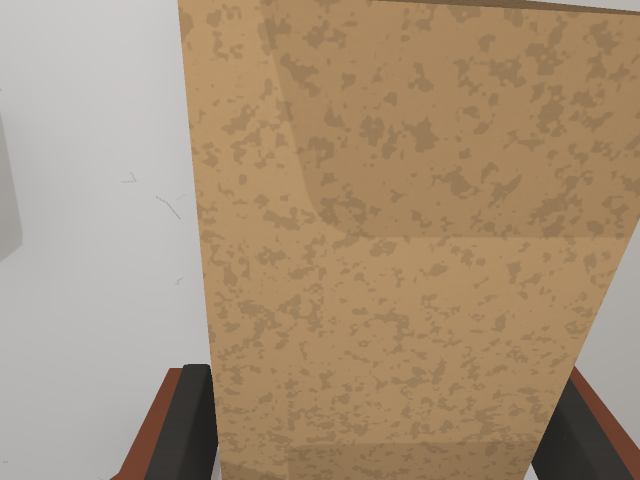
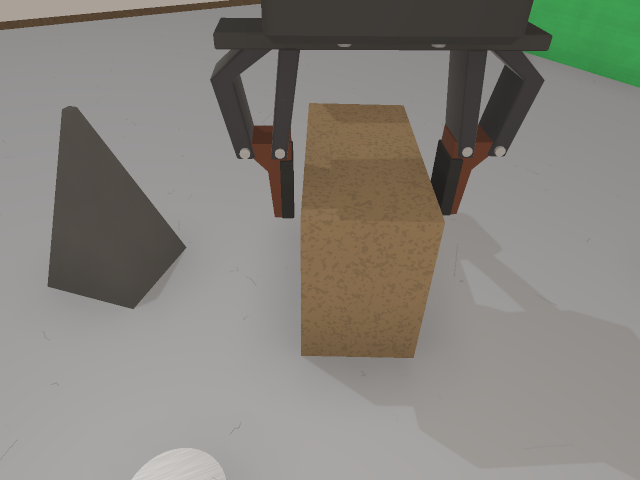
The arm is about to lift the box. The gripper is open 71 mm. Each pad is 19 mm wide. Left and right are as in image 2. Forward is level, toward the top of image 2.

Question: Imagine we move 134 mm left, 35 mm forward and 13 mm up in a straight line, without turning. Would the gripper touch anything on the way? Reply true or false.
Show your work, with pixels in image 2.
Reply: Path of the gripper's tip: (364, 205) to (116, 145)
Height above the table: 67 mm to 79 mm
After 7 mm, a finger hits the box at (420, 156).
Answer: true
